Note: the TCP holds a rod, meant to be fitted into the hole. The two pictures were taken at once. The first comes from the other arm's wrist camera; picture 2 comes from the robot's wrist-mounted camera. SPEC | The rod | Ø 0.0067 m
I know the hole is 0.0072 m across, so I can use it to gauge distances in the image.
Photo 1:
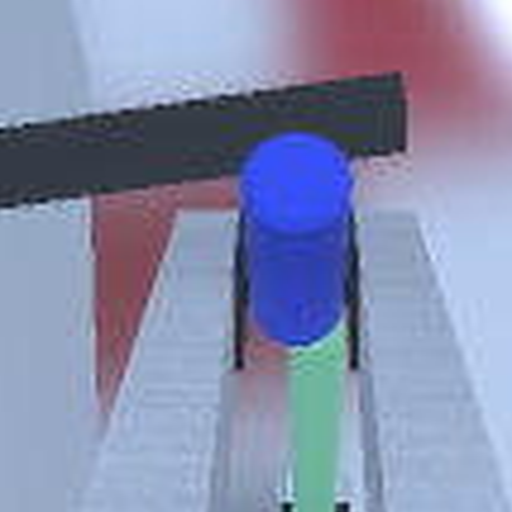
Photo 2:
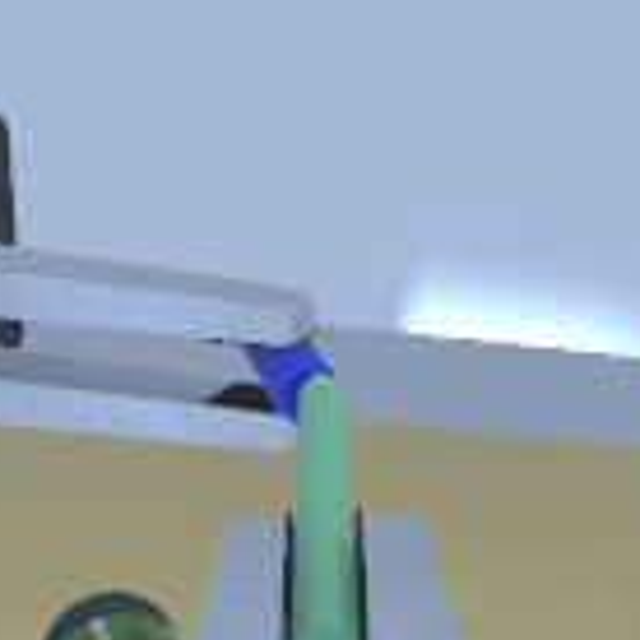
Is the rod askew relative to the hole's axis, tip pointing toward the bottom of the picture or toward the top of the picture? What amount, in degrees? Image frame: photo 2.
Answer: 0°

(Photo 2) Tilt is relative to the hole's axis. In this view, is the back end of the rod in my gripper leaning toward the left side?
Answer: Yes

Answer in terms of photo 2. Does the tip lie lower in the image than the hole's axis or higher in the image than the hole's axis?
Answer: higher

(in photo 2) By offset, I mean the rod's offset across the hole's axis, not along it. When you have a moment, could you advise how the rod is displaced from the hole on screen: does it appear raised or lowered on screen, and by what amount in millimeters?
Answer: Raised, 3 mm
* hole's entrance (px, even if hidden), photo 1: [296, 305]
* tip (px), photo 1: [318, 328]
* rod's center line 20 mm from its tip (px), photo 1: [316, 412]
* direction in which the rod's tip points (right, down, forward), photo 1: [0.00, -0.63, -0.78]
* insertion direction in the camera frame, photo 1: [0.00, -0.45, -0.89]
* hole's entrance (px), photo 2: [306, 393]
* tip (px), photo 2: [322, 395]
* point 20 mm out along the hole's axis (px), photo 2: [335, 438]
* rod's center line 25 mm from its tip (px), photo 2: [323, 457]
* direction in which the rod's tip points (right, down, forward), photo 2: [-0.01, -0.43, 0.90]
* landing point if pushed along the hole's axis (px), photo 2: [310, 377]
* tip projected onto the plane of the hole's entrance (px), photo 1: [319, 300]
